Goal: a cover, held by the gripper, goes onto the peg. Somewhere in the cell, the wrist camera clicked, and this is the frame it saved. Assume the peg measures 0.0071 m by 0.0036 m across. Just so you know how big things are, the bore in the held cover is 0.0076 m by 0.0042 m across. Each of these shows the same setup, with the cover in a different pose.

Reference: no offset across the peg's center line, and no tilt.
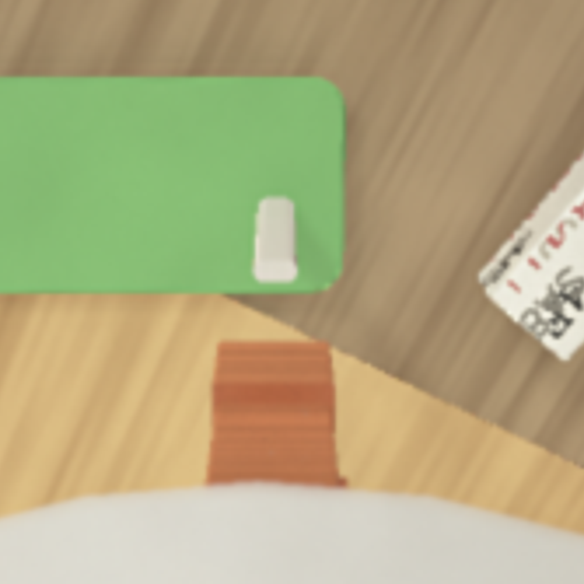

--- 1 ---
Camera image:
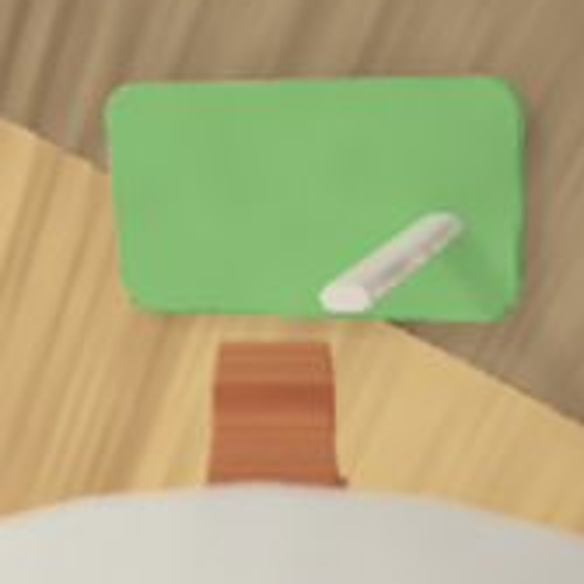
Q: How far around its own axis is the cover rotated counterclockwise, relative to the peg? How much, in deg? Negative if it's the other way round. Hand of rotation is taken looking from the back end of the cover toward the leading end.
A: -3

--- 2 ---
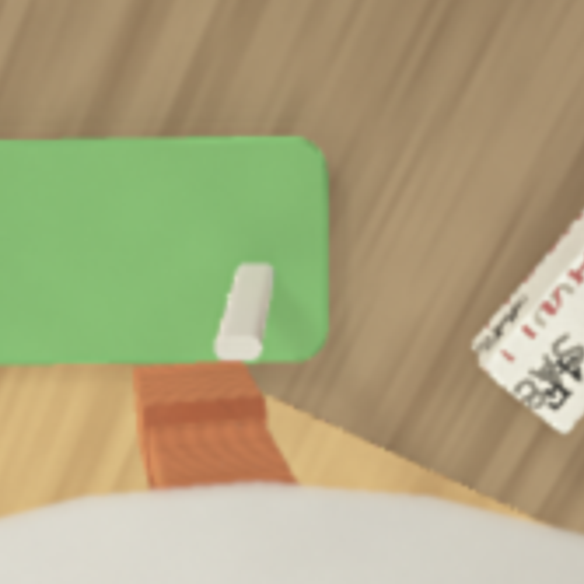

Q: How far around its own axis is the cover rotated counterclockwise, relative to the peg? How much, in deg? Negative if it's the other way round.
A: 1

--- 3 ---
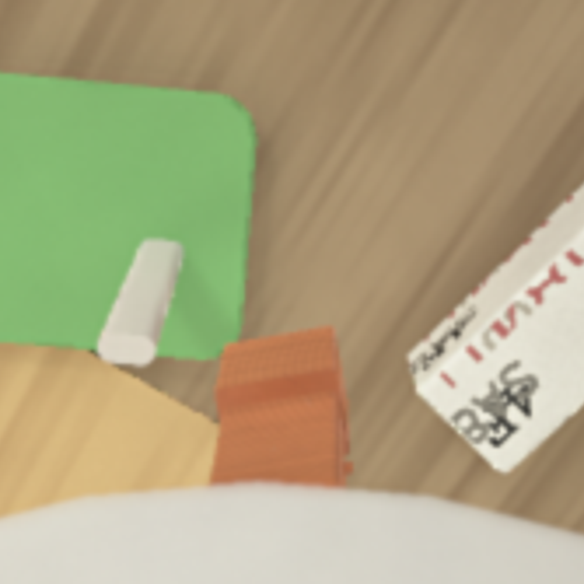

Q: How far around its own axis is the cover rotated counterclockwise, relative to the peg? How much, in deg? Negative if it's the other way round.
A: 16

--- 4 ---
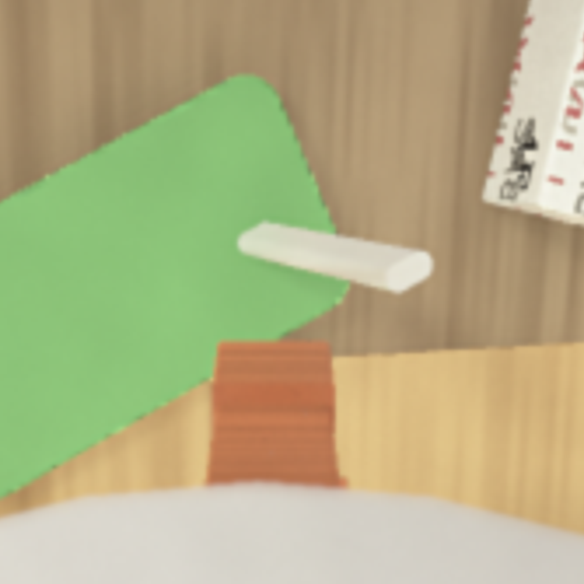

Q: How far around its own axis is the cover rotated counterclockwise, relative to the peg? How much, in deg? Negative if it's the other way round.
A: -25

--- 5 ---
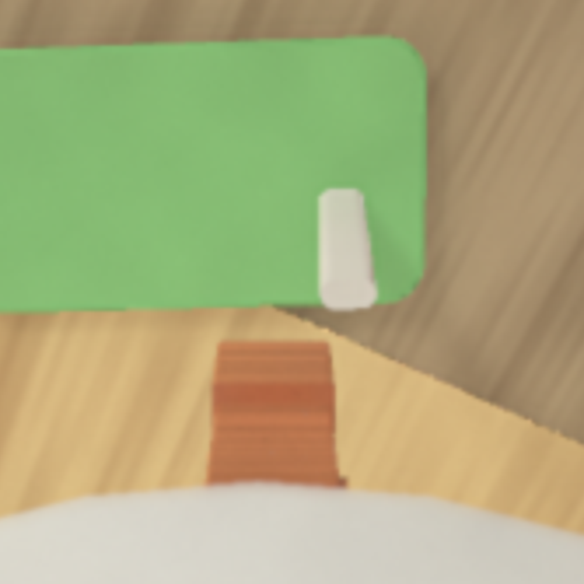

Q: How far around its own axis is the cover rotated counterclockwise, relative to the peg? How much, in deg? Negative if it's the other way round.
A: -2
